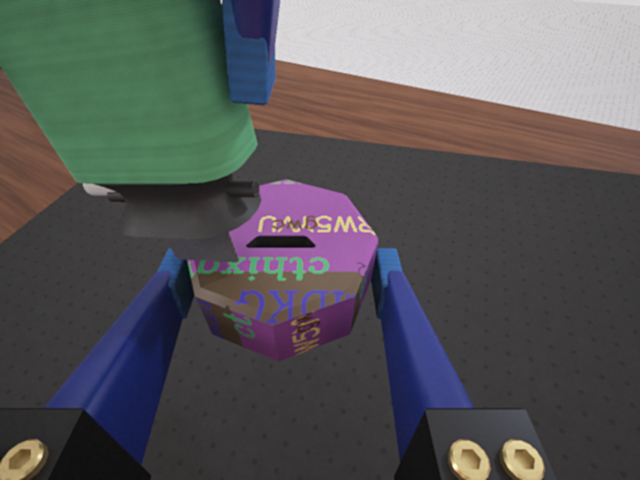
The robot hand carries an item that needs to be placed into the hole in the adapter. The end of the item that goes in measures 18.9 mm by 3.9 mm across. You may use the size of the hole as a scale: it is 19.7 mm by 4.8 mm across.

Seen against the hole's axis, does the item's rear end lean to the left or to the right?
Left
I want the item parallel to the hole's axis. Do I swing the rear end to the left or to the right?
Right
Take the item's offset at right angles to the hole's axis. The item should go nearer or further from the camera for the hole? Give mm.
Further, 1 mm.
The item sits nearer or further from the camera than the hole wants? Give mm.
Nearer, 1 mm.
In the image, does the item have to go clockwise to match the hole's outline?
No.
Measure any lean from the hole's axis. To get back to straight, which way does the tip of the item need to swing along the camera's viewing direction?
Away from the camera
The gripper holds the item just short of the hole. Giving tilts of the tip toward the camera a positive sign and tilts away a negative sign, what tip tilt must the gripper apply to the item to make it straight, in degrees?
-9°
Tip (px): (210,256)
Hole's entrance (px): (281,241)
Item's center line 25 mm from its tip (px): (172,172)
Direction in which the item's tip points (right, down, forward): [0.13, 0.76, 0.64]
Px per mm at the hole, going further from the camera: 2.5
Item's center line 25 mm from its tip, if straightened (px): (183,179)
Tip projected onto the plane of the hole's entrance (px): (211,259)
